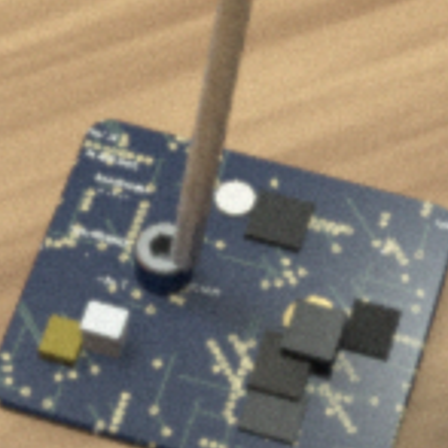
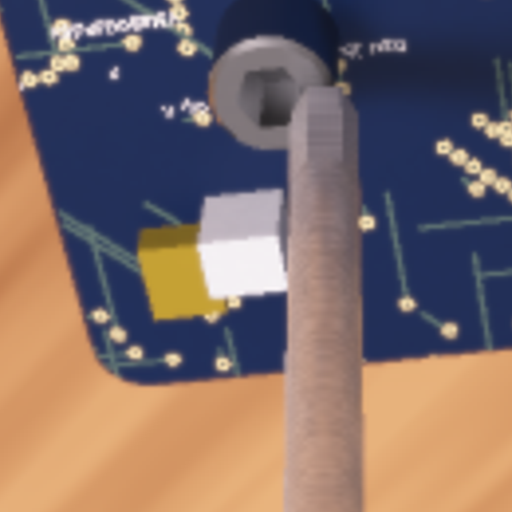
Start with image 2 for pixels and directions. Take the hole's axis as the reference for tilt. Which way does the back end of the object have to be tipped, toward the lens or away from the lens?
Away from the lens
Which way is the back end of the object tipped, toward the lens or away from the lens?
Toward the lens
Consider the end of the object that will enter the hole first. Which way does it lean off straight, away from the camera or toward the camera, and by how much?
Away from the camera, 7°
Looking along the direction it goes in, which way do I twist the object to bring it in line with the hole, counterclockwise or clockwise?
Twist it 10° counterclockwise.
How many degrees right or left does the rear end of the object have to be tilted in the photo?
3° left.
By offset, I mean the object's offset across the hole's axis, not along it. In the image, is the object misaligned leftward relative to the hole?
No
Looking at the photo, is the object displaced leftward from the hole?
No
